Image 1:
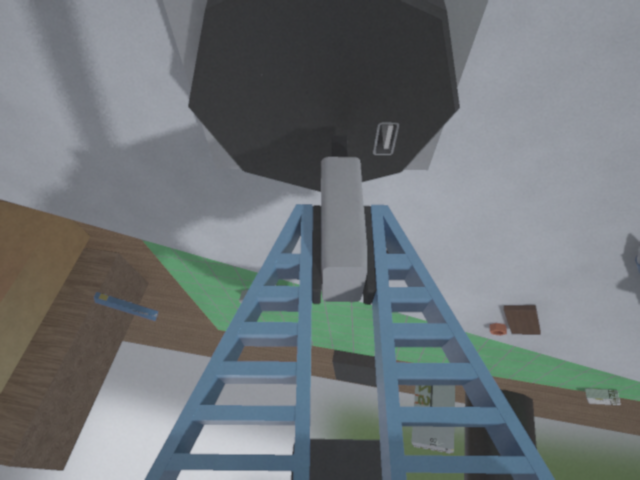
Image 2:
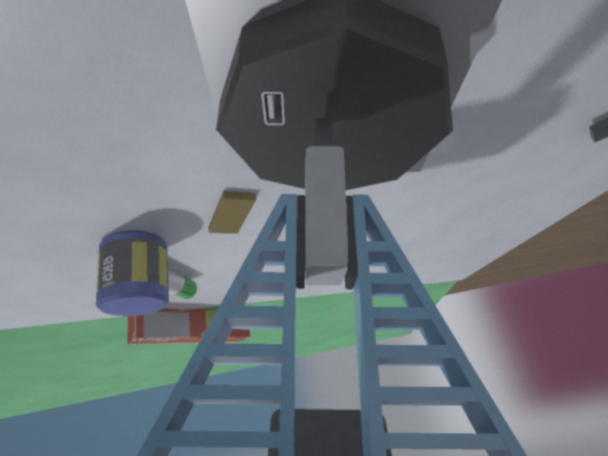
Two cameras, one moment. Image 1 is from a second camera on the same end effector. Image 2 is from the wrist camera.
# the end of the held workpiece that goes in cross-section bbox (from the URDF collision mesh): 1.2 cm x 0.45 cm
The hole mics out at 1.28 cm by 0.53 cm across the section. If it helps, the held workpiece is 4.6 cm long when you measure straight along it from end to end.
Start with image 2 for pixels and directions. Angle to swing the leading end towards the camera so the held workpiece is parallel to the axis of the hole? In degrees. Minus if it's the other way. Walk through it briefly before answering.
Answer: If it were straight, the held workpiece would be seen about 49° from end-on
It's seen about 52° from end-on
Its back end leans 52 - 49 = 3° further from the camera, so its leading end points nearer to the camera
=> -3

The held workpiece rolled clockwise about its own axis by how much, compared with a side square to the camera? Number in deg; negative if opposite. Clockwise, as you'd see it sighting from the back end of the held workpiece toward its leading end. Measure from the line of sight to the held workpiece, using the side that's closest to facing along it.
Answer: 4

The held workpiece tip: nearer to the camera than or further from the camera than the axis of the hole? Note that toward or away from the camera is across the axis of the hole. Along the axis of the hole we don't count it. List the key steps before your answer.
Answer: Image 2: leading end at (322, 130), hole at (273, 109)
Image 1: leading end at (338, 150), hole at (385, 139)
Let g be the gap along the axis, d the offset away from image 2's camera, and s the offset to the right in image 2
s ≈ 15.1 mm
In image 2 it looks 5.0 mm out along the axis: 0.72 g + 0.69 d - 0.06 s = 5.0
In image 1 it looks 1.0 mm out along the axis: 0.71 g - 0.68 d - 0.17 s = 1.0
Solving: g = 6.6 mm, d = 1.7 mm
=> Further

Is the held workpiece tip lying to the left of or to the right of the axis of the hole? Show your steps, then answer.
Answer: Leading end at (322, 130), hole at (273, 109)
Gap along the axis ≈ 6.5 mm
Pushed straight in, it lands at (322, 113)
Its miss has a component of 48.8 px to the right
Scale that way ≈ 3.22 px/mm
Offset = 48.8 / 3.22 = 15.2 mm
=> Right

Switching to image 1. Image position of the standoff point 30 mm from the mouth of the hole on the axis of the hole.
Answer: (394, 218)

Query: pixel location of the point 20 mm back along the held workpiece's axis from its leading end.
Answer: (340, 201)

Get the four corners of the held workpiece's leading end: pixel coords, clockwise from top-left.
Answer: (331, 134), (347, 134), (344, 164), (330, 164)

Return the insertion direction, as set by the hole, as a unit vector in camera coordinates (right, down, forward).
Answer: [0.01, -0.86, 0.52]

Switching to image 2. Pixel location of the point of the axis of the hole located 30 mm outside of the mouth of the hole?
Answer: (269, 191)

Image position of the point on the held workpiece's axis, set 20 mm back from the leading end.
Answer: (323, 187)

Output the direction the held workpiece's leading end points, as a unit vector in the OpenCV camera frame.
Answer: [0.01, -0.92, 0.39]

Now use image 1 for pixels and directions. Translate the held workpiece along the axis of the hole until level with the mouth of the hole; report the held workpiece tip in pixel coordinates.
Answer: (337, 134)

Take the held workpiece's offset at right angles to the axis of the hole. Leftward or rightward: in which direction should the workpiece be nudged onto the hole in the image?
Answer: Rightward

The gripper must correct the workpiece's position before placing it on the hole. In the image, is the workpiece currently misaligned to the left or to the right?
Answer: To the left

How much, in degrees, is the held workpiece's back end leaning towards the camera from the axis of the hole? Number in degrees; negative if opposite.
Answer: 3

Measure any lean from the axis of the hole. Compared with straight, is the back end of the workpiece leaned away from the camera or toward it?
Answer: Toward the camera
